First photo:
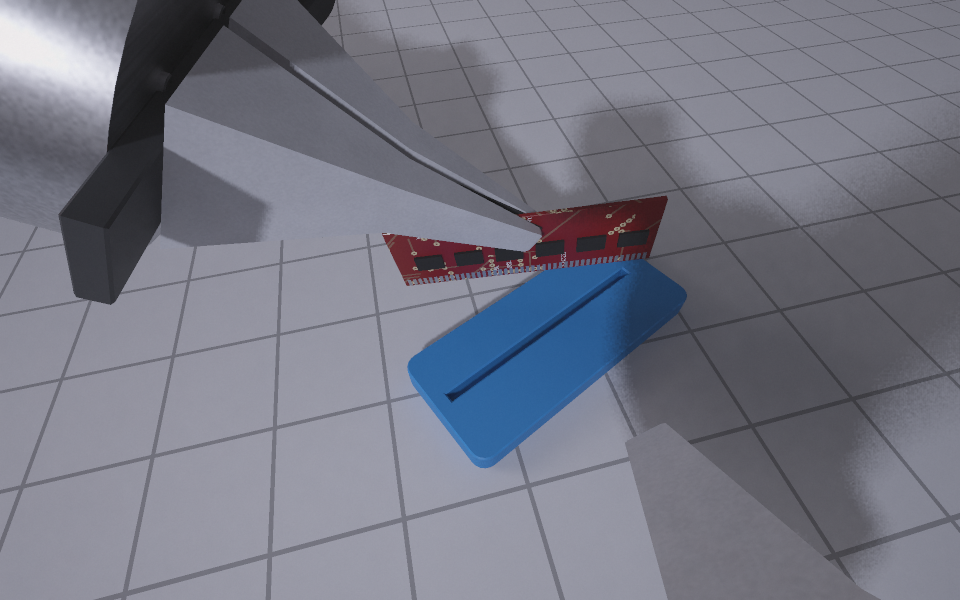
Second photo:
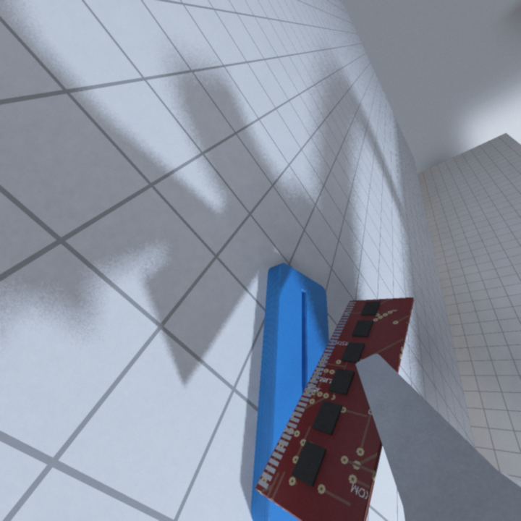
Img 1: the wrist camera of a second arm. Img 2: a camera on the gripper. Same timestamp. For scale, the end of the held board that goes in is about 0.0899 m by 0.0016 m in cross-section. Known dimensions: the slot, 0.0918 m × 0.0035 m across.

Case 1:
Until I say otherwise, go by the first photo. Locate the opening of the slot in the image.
(545, 327)
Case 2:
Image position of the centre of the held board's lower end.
(525, 270)
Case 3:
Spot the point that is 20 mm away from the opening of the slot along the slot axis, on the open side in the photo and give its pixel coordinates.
(551, 295)
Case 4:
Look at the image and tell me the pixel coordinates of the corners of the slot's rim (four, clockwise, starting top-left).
(447, 392), (621, 268), (627, 273), (453, 399)
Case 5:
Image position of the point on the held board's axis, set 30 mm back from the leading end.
(521, 215)
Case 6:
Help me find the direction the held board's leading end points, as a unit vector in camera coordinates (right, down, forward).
[0.13, 0.52, 0.84]
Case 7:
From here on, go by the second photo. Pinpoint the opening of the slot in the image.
(304, 377)
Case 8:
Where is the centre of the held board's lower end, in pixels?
(316, 367)
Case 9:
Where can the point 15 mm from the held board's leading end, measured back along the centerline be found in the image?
(351, 373)
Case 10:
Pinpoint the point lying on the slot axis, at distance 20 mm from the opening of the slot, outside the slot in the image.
(342, 377)
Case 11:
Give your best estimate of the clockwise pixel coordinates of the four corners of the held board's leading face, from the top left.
(348, 303), (349, 305), (261, 482), (258, 479)
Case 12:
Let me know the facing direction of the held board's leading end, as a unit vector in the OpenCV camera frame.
[-0.70, 0.16, 0.69]
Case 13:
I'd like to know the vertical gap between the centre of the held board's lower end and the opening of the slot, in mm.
17.4 mm
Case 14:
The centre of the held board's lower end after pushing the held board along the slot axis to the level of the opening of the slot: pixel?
(284, 368)
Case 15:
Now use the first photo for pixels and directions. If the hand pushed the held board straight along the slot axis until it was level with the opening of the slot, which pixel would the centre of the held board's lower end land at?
(522, 299)
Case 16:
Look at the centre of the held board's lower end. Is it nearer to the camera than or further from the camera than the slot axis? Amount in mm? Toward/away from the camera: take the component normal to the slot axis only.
further, 12.1 mm
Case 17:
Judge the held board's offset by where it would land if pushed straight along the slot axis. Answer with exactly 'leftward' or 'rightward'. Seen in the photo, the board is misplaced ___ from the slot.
leftward
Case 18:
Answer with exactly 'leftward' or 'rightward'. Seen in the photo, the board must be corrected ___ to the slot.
rightward
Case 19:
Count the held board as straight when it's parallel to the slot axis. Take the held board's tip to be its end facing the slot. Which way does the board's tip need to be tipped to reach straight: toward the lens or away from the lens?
Toward the lens, by 7°.
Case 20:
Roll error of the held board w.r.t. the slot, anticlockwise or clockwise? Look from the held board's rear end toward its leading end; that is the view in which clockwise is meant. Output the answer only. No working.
clockwise
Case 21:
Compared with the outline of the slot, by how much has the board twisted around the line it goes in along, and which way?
Clockwise, 36°.
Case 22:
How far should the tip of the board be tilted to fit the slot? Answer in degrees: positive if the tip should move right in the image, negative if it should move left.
-5°
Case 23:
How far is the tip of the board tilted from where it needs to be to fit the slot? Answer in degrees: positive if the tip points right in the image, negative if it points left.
+5°
